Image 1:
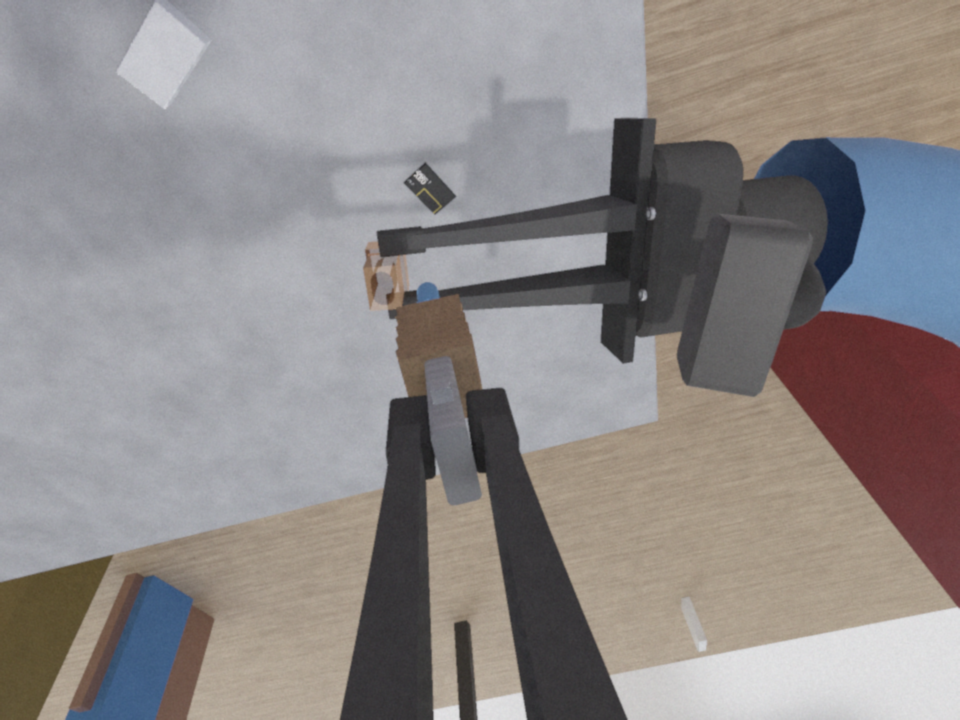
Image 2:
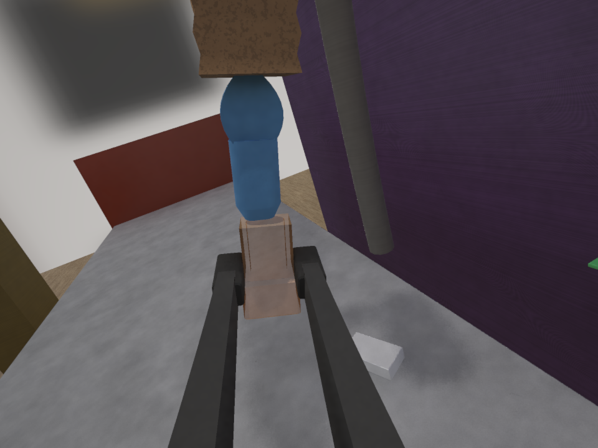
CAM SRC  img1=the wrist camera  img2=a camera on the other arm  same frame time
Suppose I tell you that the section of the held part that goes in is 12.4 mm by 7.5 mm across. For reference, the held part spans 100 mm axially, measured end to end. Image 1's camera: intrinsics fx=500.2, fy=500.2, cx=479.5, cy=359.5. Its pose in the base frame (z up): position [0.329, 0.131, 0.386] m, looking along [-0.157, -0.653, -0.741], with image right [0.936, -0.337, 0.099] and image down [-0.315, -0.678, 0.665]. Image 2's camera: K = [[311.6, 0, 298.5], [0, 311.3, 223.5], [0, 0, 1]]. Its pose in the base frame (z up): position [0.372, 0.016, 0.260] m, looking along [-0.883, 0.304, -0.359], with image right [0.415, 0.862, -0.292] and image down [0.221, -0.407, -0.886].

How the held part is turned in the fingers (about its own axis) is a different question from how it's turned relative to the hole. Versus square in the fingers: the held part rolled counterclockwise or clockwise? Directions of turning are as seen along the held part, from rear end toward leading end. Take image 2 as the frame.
Counterclockwise
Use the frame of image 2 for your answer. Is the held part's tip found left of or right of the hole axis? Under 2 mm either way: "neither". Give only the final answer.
neither
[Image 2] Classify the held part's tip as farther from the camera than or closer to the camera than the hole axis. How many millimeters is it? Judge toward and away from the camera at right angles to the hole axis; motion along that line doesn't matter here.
Closer, 17 mm
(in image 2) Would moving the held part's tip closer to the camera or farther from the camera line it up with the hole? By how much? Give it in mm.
Farther, 17 mm
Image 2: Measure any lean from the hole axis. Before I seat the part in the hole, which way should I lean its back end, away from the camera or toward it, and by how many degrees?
Away from the camera, by 4 degrees.
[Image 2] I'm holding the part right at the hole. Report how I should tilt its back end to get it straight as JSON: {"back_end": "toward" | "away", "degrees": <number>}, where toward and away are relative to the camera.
{"back_end": "away", "degrees": 4}
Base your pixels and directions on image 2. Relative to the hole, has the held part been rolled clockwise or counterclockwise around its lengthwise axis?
Counterclockwise
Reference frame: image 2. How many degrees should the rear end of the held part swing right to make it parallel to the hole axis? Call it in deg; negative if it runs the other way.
0
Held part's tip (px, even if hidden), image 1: [428, 294]
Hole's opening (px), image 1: [382, 288]
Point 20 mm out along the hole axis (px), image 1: [377, 307]
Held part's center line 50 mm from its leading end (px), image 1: [438, 354]
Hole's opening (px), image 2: [265, 220]
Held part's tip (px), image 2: [259, 216]
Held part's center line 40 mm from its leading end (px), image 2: [246, 55]
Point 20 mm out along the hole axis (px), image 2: [260, 161]
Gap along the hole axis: 7 mm
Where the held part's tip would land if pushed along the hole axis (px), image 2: [261, 240]
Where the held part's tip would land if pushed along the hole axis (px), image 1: [428, 288]
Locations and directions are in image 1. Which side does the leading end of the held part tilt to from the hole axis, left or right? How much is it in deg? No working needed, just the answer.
Left, 3°
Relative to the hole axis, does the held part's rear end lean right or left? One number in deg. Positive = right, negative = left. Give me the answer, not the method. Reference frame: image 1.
3
